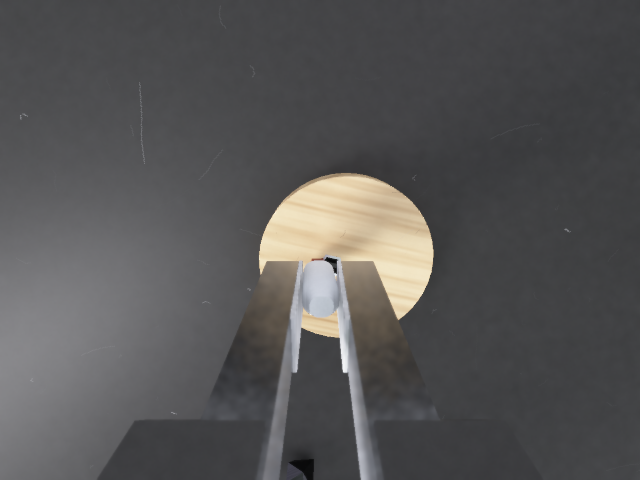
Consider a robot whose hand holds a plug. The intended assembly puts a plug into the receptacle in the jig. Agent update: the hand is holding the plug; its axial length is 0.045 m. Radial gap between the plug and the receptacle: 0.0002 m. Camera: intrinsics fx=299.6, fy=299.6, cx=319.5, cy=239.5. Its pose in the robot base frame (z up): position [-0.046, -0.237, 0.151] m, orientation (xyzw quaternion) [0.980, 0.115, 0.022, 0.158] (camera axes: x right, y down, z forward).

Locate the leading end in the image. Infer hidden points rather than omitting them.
(317, 265)
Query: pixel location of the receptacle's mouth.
(330, 265)
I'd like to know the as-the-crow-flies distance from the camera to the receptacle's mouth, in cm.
15.0 cm
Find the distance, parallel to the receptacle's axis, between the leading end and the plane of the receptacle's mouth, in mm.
3.1 mm
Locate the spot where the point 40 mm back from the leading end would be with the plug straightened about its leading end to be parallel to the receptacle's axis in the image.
(317, 309)
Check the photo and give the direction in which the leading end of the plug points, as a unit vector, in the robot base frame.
[-0.01, -0.09, -1.00]
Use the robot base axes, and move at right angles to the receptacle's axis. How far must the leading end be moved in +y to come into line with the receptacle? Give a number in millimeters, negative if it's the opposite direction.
0.2
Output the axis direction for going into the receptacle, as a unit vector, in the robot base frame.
[0.00, 0.00, -1.00]
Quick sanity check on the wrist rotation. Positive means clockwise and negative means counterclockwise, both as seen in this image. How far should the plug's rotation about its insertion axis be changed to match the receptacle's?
13°
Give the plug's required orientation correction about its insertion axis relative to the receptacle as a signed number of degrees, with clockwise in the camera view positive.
13°
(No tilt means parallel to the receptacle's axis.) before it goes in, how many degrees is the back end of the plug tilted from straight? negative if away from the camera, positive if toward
+5°
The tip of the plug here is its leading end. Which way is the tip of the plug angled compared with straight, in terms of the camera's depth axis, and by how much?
Away from the camera, 5°
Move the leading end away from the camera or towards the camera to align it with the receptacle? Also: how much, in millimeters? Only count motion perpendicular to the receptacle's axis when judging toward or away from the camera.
away, 1.7 mm
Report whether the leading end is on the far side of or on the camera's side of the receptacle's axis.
camera's side
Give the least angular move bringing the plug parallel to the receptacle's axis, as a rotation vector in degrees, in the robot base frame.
[5, -1, 0]
